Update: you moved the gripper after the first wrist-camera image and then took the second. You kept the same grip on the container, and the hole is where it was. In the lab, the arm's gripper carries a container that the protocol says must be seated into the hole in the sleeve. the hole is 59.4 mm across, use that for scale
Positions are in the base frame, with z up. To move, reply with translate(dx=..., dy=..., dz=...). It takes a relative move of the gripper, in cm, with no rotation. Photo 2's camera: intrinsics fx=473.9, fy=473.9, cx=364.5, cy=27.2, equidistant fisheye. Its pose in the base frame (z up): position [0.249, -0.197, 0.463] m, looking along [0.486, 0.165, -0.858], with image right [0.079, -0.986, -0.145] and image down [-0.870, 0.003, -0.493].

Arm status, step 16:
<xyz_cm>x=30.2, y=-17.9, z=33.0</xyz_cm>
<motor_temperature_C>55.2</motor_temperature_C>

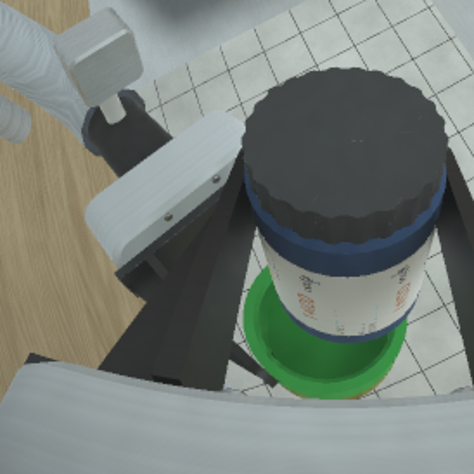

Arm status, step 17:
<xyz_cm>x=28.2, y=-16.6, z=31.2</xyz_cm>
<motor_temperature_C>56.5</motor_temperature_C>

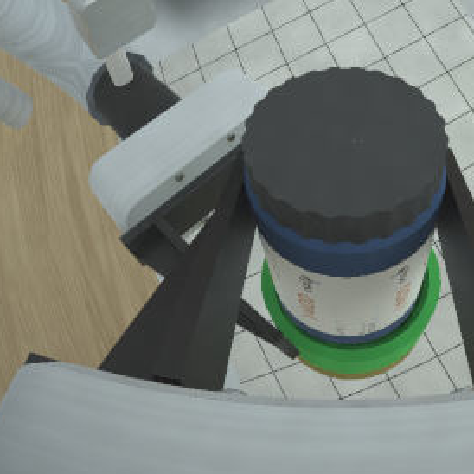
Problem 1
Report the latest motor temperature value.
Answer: 56.5 C
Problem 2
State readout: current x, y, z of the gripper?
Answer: x=28.2, y=-16.6, z=31.2
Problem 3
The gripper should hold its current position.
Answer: translate(dx=0.0, dy=0.0, dz=0.0)
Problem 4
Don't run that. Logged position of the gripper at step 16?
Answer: x=30.2, y=-17.9, z=33.0
